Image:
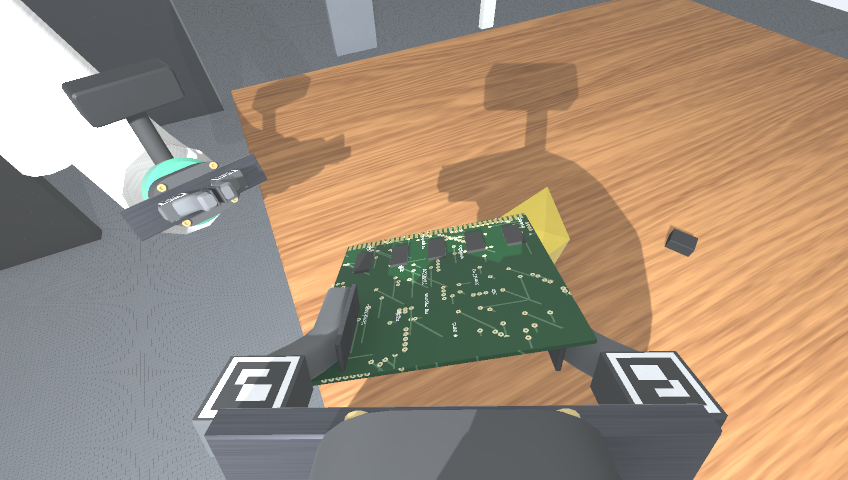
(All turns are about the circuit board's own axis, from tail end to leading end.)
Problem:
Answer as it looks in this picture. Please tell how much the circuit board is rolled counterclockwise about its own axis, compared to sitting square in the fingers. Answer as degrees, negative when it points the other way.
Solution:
11.2
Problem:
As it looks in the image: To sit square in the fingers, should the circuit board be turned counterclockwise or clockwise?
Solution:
clockwise
